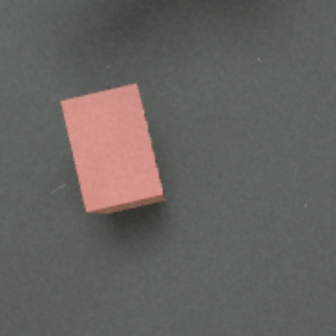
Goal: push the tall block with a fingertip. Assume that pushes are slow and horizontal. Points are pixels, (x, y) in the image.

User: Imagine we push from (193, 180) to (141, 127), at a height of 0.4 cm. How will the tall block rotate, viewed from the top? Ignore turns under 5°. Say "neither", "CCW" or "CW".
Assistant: CCW
